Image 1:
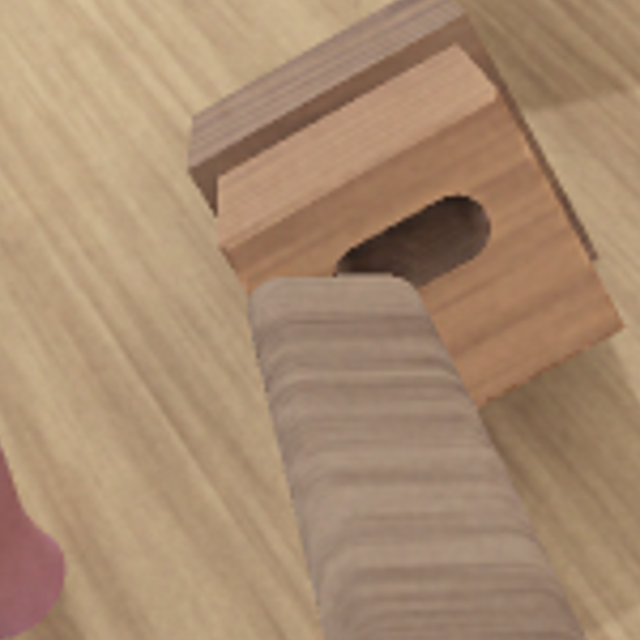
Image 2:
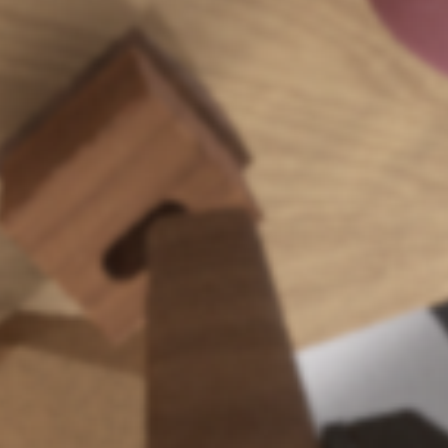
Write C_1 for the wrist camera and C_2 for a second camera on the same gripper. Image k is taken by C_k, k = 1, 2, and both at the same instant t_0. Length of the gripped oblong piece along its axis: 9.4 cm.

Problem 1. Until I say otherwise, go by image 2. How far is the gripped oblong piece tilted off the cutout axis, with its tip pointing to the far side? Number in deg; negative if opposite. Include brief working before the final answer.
If it were straight, the gripped oblong piece would be seen about 21° from end-on
It's seen about 17° from end-on
Its rear end leans 21 - 17 = 4° to the near side, so its tip points to the far side
=> 4

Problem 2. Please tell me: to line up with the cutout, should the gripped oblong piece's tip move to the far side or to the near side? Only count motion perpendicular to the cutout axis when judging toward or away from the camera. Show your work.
Image 2: tip at [201, 233], cutout at [146, 241]
Image 1: tip at [334, 310], cutout at [412, 253]
Let g be the gap along the axis, d the offset away from image 2's camera, and s the offset to the right in image 2
s ≈ 8.0 mm
In image 2 it looks 0.7 mm out along the axis: 0.35 g + 0.94 d - 0.06 s = 0.7
In image 1 it looks 2.3 mm out along the axis: 0.26 g - 0.93 d - 0.27 s = 2.3
Solving: g = 9.3 mm, d = -2.2 mm
=> far side

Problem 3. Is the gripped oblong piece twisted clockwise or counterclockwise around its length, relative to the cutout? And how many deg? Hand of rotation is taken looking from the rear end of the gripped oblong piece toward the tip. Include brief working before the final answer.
Across its tip, its midline runs from [147, 242] to [256, 223]
Matched to the cutout, that would run from [160, 268] to [244, 197]
So it's rolled about 31° clockwise
=> 31° clockwise
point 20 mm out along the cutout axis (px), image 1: [434, 311]
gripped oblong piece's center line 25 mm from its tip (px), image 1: [375, 419]
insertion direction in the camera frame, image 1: [0.00, -0.43, 0.90]
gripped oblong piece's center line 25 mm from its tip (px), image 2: [210, 291]
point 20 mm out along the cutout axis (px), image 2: [158, 292]
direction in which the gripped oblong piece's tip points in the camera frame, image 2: [0.08, -0.38, 0.92]
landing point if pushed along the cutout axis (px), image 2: [194, 212]
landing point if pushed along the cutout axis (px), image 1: [329, 283]
